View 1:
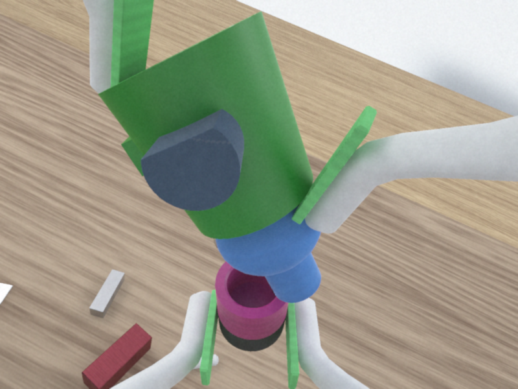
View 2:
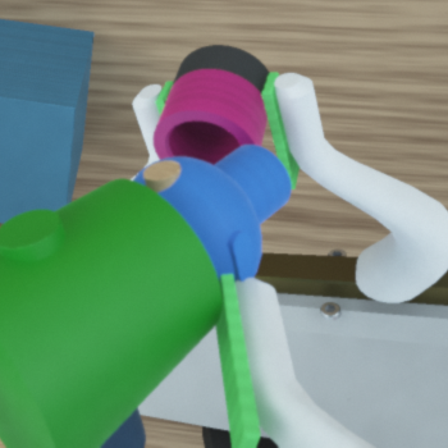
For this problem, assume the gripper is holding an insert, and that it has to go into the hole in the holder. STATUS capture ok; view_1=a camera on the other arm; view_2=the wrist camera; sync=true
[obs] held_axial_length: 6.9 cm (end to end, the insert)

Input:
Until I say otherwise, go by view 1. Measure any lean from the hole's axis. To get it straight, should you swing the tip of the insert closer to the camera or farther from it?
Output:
farther
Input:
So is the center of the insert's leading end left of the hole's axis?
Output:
no
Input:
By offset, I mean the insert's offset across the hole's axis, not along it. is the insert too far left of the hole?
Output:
no
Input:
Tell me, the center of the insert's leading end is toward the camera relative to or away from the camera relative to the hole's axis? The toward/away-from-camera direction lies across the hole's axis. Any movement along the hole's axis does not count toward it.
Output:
toward
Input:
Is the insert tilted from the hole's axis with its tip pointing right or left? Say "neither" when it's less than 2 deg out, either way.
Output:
right
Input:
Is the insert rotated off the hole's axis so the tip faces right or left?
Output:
right
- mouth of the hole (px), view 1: x=253, y=282
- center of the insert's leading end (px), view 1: x=297, y=283
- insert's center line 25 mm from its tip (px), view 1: x=264, y=217
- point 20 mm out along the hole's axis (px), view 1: x=254, y=242
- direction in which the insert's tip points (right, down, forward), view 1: [0.41, 0.80, 0.44]
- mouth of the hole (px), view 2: x=204, y=150
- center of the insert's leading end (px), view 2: x=262, y=174
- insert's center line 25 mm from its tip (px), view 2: x=180, y=236
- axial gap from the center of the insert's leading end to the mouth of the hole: 4.8 mm
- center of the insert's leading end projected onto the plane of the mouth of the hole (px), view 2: x=266, y=158
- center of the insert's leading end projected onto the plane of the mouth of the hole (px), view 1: x=296, y=292
